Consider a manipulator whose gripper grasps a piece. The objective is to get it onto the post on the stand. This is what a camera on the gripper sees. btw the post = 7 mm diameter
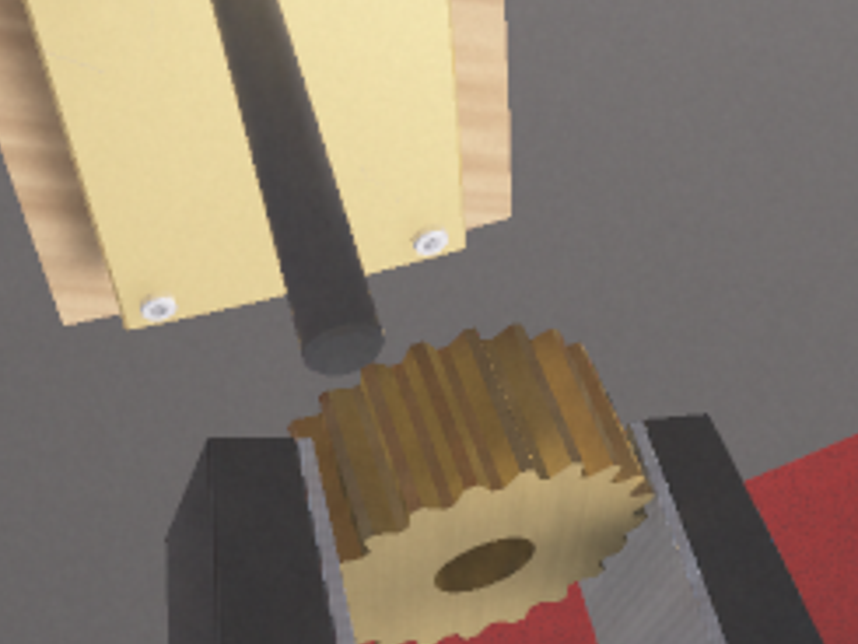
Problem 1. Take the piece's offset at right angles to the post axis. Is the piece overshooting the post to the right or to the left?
right

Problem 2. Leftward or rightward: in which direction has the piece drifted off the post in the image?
Rightward

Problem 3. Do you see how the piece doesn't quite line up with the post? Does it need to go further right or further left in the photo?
It needs to go further left.

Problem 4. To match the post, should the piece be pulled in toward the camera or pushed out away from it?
Pushed out

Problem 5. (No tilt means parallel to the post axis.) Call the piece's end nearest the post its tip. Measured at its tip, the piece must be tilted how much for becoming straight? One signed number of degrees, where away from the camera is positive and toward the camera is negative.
+2°

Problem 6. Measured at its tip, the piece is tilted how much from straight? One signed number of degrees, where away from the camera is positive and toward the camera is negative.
-2°

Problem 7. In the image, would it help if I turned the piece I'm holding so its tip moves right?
Yes

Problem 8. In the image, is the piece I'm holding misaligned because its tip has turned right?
No

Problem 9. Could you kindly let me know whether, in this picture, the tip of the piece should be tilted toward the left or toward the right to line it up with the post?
The tip should be tilted toward the right.
